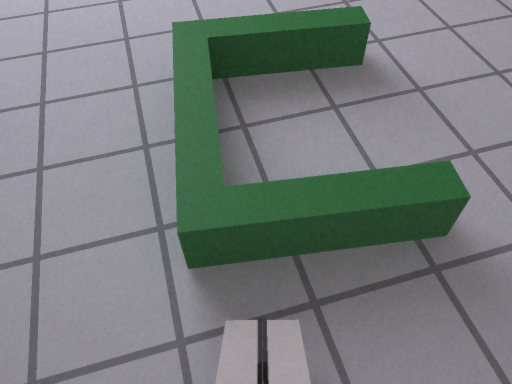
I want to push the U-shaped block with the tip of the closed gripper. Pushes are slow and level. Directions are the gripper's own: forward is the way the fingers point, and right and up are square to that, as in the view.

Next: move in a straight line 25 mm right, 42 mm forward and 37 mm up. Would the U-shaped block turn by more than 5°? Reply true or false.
true
